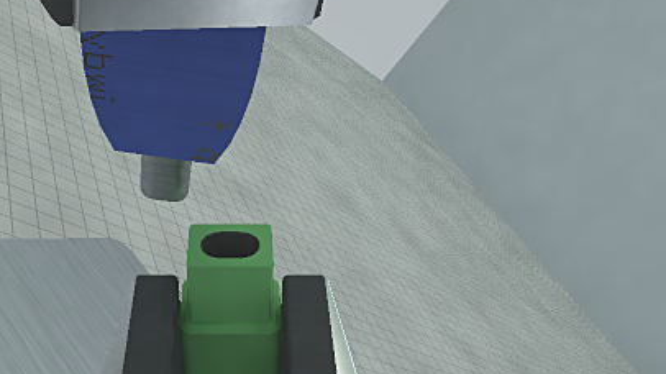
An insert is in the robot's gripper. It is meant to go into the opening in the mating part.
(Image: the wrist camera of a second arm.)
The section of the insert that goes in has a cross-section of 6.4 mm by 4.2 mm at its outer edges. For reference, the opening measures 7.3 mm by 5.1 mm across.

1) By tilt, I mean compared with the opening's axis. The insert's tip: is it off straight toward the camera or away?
Away, by 4°.

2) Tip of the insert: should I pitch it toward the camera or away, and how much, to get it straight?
Toward, 4°

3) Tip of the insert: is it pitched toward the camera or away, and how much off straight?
Away, 4°

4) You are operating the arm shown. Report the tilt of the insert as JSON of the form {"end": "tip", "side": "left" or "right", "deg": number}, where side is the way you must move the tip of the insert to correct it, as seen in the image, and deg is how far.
{"end": "tip", "side": "right", "deg": 8}

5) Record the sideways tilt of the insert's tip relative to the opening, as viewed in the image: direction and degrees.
Left, 8°

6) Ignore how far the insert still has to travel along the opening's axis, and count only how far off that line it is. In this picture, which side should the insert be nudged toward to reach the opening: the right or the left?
It should be nudged toward the right.

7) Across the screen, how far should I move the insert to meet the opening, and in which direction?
8.2 mm to the right

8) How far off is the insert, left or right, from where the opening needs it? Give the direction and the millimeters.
8.2 mm left

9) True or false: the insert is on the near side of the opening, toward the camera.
False
